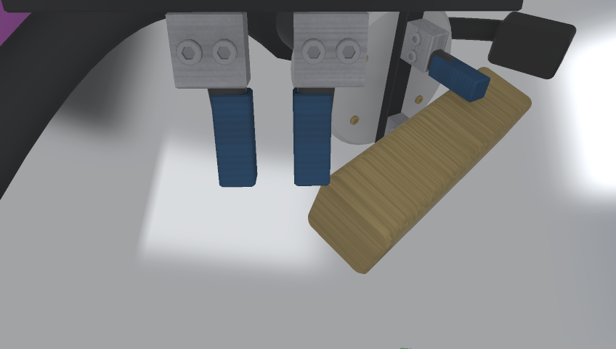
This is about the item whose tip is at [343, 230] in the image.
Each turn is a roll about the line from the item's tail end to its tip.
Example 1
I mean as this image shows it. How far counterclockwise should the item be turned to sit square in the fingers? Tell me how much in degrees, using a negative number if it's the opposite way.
15
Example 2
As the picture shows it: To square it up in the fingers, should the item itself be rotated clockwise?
no
